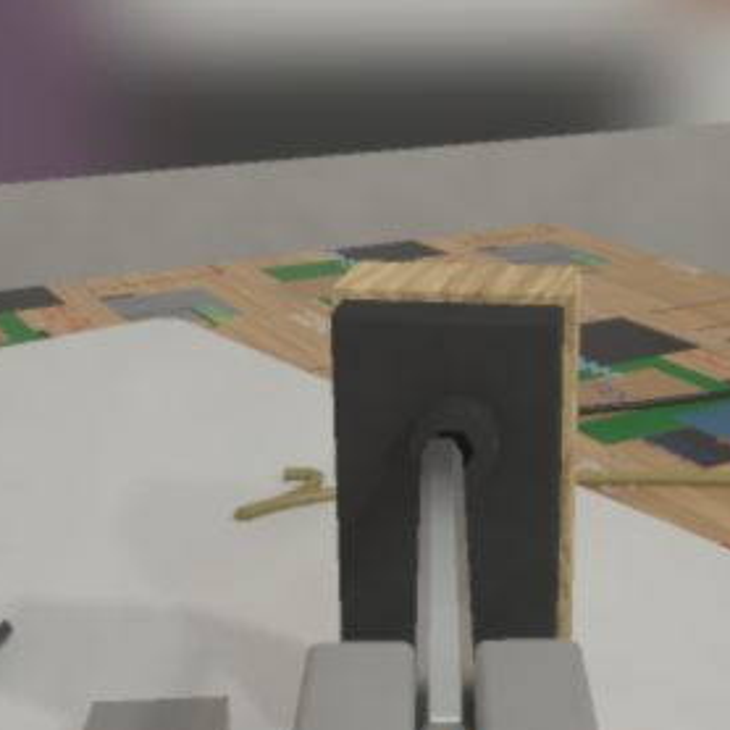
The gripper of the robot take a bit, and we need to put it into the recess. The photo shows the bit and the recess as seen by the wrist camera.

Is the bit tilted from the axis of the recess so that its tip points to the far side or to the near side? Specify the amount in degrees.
3 deg to the far side
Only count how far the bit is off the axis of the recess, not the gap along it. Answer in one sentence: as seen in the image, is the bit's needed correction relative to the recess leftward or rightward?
Its needed correction is rightward.
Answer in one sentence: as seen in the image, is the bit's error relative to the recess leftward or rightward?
Its error is leftward.
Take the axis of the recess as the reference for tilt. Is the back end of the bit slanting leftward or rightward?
It slants rightward.
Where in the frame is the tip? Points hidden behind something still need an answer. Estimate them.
x=441, y=454
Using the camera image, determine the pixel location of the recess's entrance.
x=451, y=451
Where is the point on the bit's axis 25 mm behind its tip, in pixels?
x=442, y=521
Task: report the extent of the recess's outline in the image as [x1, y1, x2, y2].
[431, 433, 472, 469]
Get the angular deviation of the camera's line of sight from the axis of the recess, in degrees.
22
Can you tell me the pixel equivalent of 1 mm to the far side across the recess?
6.2
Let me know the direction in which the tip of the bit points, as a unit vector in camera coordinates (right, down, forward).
[-0.02, -0.29, 0.96]
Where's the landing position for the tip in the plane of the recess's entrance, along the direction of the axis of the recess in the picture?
x=443, y=449
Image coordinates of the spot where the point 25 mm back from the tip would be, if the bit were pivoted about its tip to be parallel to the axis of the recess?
x=415, y=521
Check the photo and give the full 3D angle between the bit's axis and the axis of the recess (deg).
8
